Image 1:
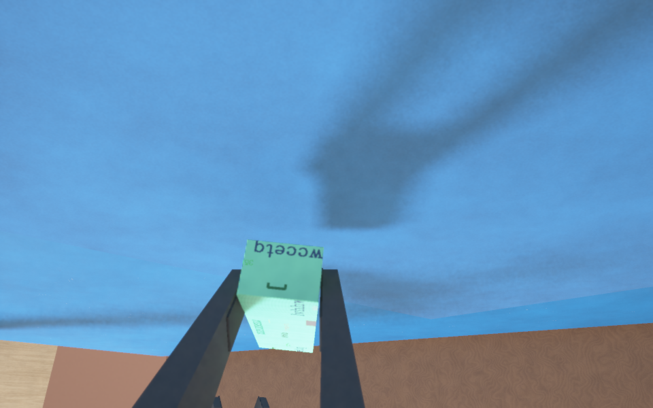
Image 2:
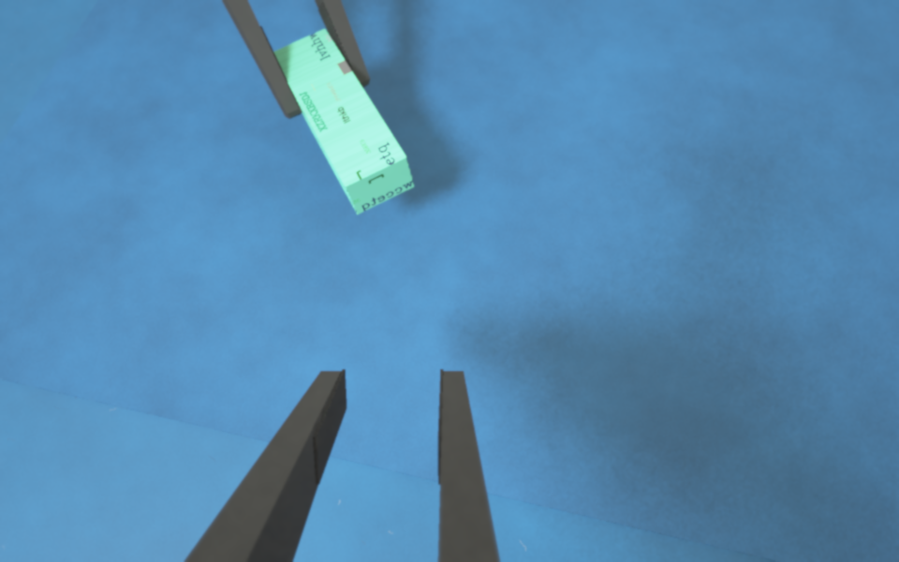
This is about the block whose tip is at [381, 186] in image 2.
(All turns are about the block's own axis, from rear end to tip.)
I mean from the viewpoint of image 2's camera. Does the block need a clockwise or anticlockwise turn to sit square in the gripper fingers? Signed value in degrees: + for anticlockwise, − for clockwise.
-5.0
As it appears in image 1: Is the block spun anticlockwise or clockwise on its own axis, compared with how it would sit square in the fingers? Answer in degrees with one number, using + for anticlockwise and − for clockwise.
-5.0
